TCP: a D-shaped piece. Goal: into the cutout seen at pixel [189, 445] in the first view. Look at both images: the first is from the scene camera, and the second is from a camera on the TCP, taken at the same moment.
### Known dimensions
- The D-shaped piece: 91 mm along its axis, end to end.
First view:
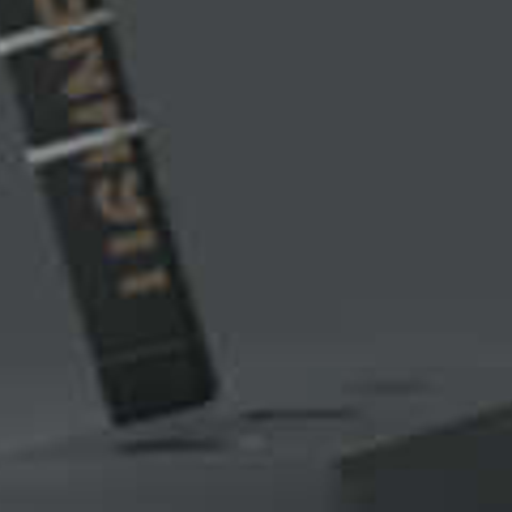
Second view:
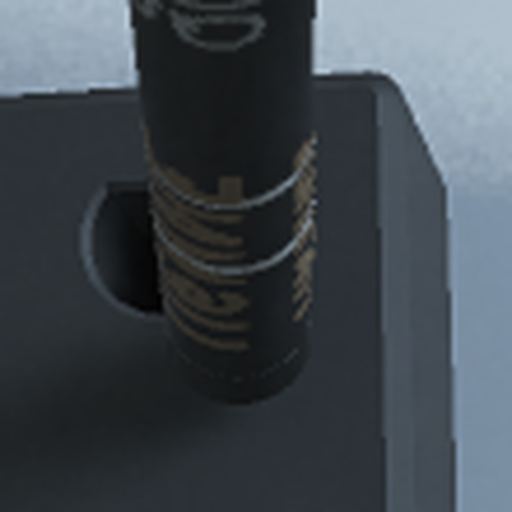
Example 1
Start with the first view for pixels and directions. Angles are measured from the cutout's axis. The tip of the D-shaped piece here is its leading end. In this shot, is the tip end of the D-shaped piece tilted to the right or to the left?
It's tilted to the right.

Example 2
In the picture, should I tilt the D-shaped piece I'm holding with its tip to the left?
Yes

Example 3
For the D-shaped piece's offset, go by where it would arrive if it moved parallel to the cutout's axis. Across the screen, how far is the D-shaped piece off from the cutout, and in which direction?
2.0 mm to the left

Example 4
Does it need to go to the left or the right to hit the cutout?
right

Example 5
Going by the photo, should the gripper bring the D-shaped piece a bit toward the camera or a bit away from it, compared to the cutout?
A bit toward the camera, 11.4 mm.

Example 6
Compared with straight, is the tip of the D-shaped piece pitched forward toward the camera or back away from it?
The tip is pitched back away from the camera.

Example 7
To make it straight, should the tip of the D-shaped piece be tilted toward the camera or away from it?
The tip should be tilted 3° toward the camera.
